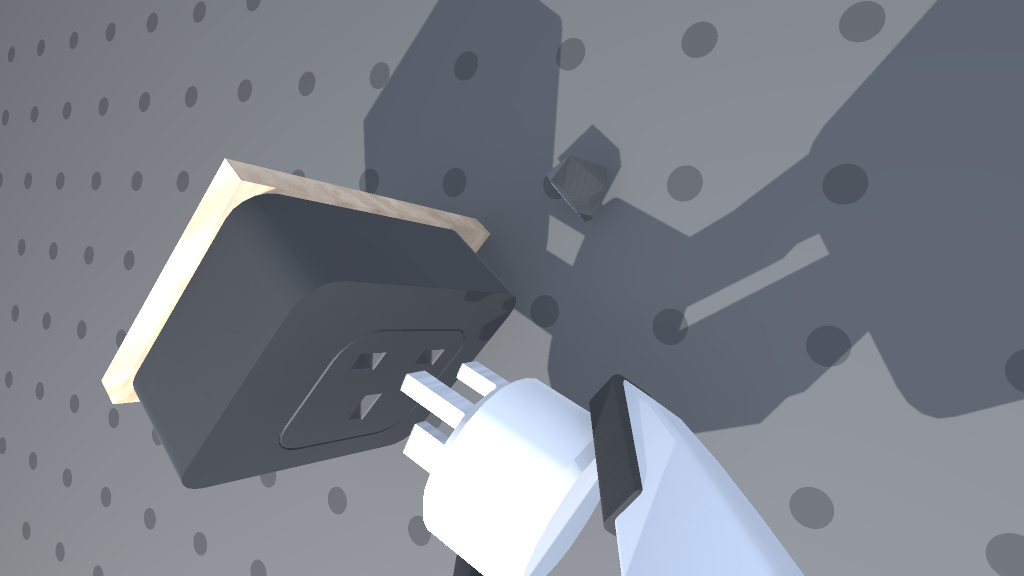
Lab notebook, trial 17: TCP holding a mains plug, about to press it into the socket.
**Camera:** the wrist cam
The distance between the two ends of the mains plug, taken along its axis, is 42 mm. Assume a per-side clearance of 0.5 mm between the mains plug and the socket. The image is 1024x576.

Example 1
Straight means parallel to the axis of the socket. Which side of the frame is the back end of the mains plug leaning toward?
Right
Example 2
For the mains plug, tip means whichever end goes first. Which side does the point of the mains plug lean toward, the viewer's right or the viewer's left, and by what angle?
The viewer's left, 15°
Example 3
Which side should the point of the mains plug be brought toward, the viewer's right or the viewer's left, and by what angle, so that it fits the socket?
The viewer's right, 15°
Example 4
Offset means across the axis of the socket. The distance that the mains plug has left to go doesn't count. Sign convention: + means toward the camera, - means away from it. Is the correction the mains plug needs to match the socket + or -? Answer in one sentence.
The correction is -.
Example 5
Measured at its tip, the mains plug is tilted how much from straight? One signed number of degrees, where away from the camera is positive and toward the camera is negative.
+5°
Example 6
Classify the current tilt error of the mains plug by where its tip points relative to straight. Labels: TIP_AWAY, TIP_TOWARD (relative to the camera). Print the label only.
TIP_AWAY
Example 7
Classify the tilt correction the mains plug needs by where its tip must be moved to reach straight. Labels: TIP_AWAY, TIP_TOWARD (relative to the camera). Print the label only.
TIP_TOWARD
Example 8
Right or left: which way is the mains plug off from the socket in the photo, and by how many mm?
Right, 6 mm
